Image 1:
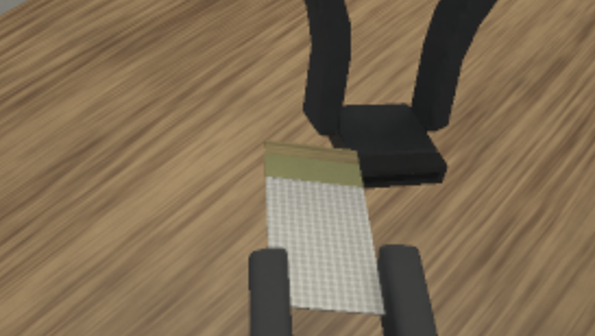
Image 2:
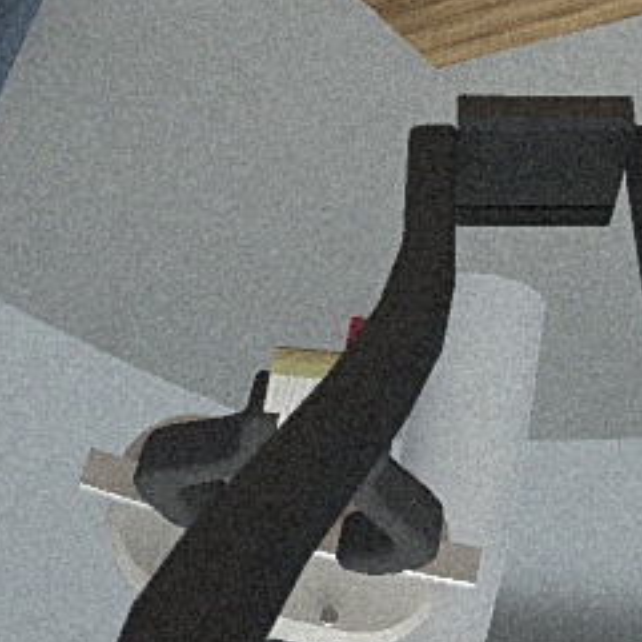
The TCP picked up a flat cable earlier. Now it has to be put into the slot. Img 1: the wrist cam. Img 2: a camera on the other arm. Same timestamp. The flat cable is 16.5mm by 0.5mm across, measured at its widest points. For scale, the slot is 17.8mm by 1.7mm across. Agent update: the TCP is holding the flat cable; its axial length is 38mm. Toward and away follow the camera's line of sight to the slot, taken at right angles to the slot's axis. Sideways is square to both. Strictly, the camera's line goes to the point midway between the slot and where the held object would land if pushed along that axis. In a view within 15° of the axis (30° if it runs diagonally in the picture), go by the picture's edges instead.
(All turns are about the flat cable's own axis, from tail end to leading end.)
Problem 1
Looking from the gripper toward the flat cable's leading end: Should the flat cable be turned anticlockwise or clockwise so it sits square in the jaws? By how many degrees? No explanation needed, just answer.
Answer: 10° anticlockwise

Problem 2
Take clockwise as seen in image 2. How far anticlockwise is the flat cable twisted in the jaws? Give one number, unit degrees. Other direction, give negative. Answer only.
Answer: 10

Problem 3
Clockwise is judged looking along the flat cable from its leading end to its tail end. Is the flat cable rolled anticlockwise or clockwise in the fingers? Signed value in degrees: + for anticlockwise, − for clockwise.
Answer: 10

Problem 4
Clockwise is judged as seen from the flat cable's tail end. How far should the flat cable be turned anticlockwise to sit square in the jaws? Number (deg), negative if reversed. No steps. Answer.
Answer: 10
